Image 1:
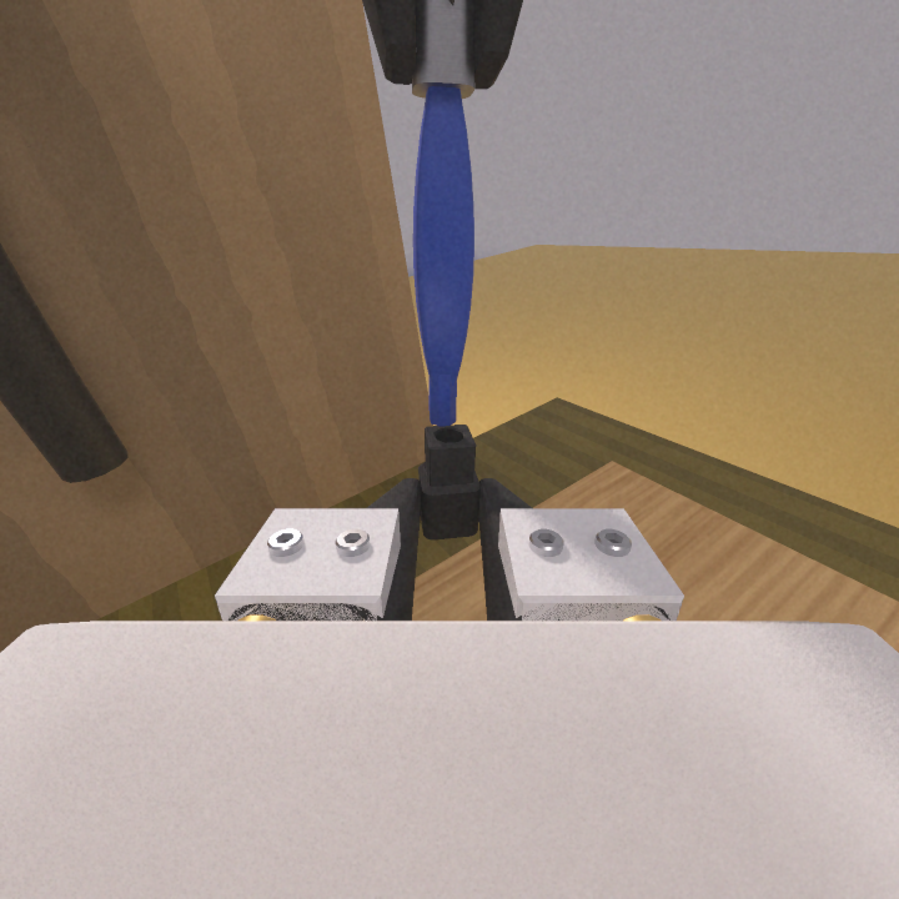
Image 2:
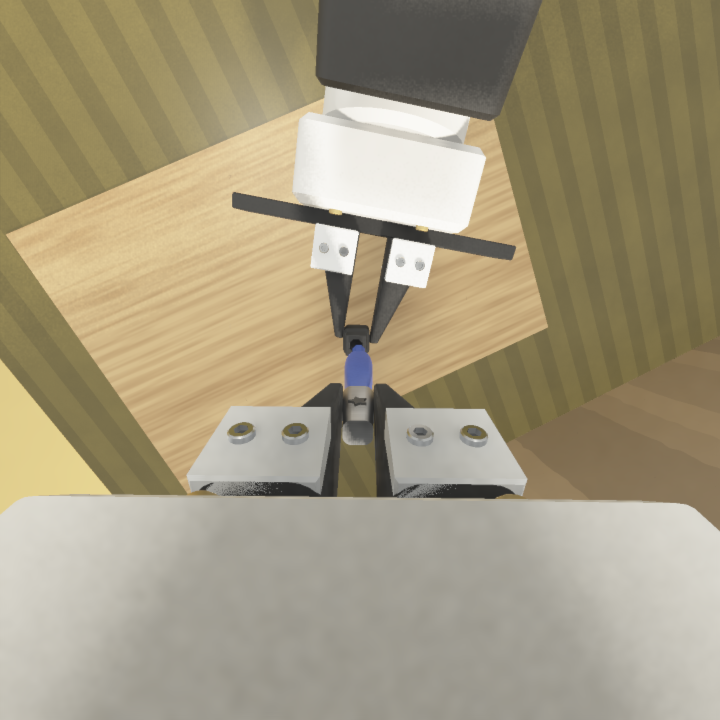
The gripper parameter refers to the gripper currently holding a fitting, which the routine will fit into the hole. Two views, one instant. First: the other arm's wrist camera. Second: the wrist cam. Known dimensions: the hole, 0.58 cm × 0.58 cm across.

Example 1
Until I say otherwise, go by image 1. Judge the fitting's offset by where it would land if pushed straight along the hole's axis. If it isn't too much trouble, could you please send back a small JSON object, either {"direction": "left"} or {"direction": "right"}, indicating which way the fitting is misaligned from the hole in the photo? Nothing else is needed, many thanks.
{"direction": "left"}
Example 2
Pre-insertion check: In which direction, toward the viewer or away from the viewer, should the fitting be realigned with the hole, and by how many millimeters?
Toward the viewer, 1.4 mm
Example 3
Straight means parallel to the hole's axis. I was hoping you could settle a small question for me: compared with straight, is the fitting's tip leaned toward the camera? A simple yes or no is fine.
Yes
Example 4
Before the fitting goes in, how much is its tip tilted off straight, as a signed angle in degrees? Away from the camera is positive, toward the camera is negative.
-3°
